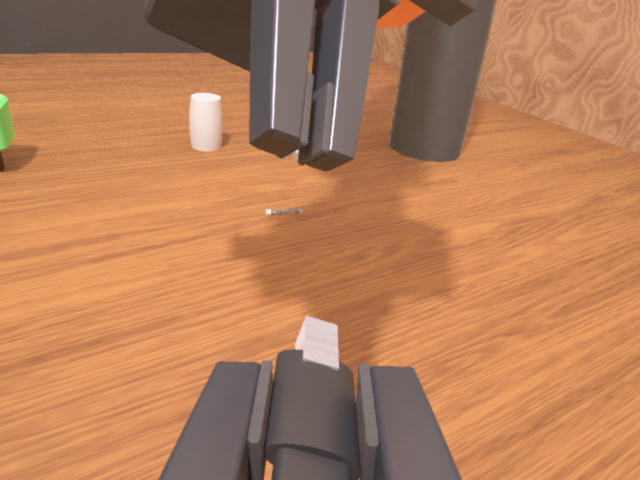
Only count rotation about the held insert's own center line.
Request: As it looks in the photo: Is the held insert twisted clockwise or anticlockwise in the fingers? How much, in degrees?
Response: 18° clockwise
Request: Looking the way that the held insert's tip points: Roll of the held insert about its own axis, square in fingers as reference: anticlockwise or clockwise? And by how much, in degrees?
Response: 18° clockwise
